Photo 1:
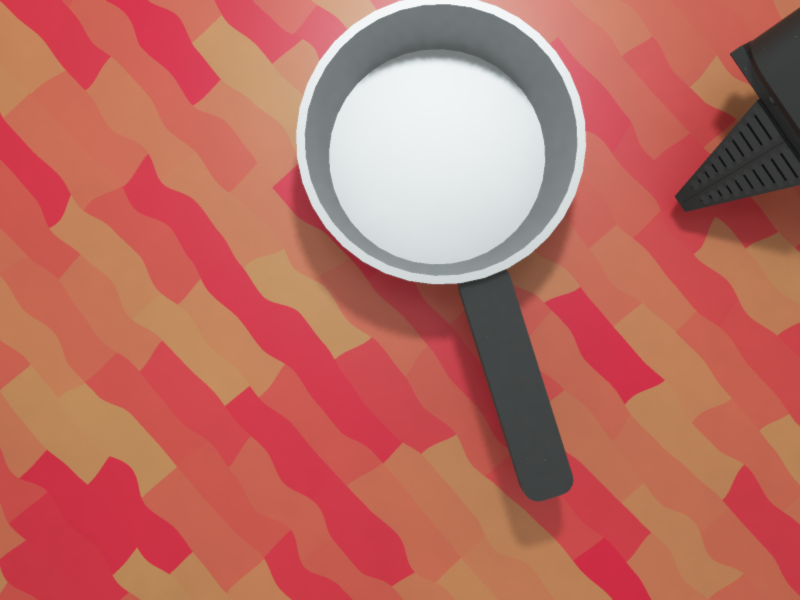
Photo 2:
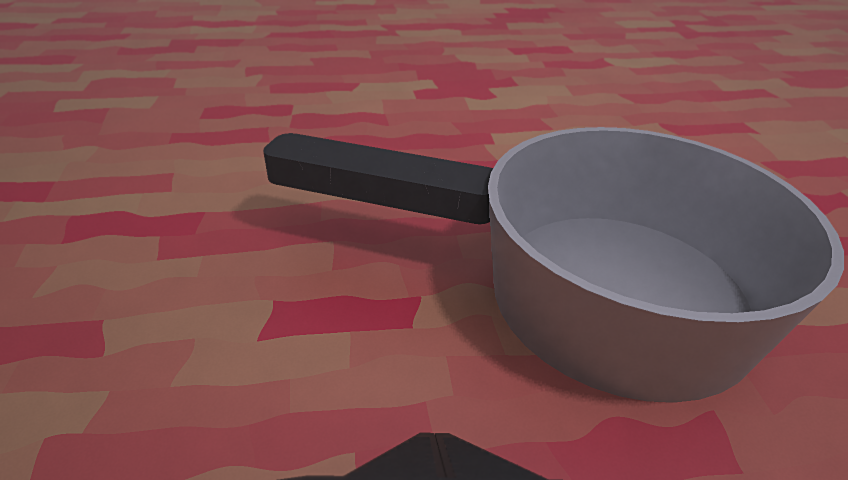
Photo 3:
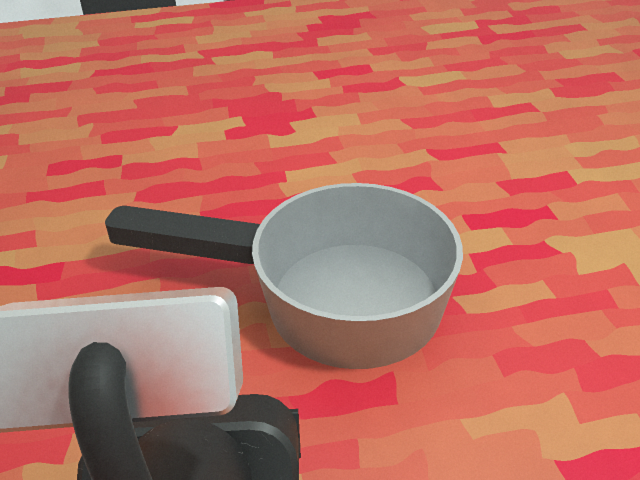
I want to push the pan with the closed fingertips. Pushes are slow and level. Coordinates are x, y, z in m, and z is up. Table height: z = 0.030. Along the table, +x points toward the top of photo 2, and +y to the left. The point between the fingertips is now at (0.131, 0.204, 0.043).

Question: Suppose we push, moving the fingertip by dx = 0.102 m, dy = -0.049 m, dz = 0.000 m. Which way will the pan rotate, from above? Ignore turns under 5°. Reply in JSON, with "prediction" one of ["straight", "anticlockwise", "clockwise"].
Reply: {"prediction": "clockwise"}

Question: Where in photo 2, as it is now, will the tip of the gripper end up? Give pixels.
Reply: (541, 237)

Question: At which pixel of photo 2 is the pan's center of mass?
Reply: (612, 258)

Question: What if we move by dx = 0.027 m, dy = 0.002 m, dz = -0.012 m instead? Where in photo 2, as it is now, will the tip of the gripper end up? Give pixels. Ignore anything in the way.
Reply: (426, 396)

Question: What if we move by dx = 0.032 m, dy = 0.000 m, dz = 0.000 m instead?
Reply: (432, 361)

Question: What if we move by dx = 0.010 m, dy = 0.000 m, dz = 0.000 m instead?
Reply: (433, 417)

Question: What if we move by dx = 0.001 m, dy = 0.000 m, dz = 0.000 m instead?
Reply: (434, 445)
